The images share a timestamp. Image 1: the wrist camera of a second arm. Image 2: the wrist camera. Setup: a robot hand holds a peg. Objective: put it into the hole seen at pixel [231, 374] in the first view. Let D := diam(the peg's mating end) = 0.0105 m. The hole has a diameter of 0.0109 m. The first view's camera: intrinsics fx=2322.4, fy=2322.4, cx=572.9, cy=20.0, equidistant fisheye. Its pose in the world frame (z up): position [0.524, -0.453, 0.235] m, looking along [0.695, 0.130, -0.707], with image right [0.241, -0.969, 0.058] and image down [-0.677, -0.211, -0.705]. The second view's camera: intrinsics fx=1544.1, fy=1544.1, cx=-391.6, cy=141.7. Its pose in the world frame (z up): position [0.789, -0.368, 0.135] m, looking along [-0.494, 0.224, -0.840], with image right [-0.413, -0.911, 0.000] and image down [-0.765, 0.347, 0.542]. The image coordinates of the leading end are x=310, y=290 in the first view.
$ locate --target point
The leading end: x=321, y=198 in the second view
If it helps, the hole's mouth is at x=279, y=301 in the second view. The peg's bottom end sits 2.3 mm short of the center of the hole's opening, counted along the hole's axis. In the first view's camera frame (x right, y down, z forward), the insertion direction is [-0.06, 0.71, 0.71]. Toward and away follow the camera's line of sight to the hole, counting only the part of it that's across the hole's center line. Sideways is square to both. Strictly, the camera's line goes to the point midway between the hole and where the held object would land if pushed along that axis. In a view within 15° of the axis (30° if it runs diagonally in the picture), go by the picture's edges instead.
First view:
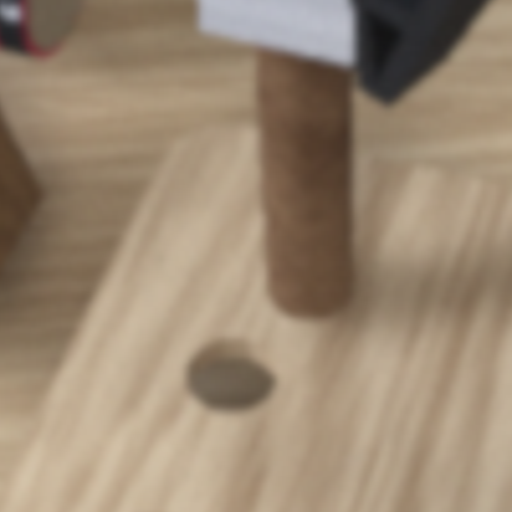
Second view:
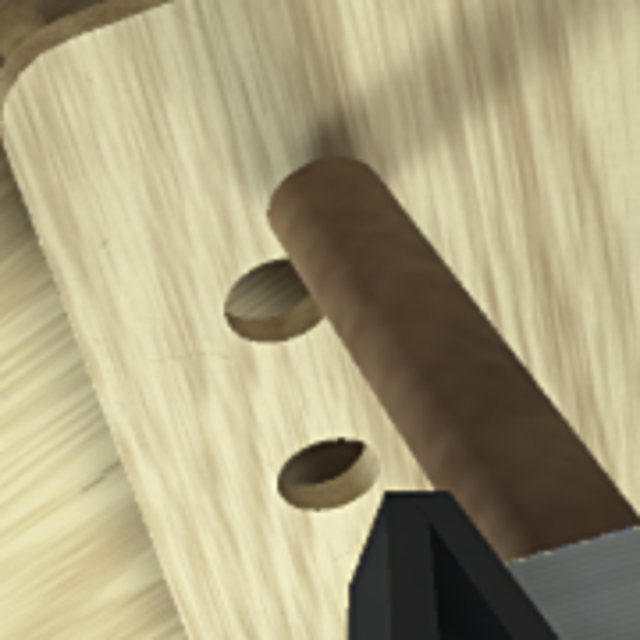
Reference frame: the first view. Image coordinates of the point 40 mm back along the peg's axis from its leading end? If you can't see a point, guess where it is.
x=303, y=57

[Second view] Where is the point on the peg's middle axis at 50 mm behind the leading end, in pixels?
x=617, y=625

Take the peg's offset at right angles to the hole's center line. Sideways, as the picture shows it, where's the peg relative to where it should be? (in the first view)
Too far right

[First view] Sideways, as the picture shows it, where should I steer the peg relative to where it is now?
Further left

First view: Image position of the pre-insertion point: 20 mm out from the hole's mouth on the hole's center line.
x=222, y=268

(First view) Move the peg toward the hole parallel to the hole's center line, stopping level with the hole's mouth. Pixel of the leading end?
x=310, y=302

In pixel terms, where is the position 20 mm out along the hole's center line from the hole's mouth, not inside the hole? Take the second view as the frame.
x=362, y=442

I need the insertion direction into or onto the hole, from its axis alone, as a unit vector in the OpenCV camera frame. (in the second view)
[0.00, -0.54, 0.84]

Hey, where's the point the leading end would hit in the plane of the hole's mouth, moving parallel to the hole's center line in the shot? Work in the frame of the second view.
x=311, y=184

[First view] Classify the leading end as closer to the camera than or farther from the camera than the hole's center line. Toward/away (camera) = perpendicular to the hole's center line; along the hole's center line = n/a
farther

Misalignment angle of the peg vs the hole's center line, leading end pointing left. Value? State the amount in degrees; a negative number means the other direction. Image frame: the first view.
0

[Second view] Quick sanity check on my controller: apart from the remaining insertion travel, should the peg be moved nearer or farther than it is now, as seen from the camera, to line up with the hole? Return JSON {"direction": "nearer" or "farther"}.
{"direction": "farther"}

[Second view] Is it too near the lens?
Yes
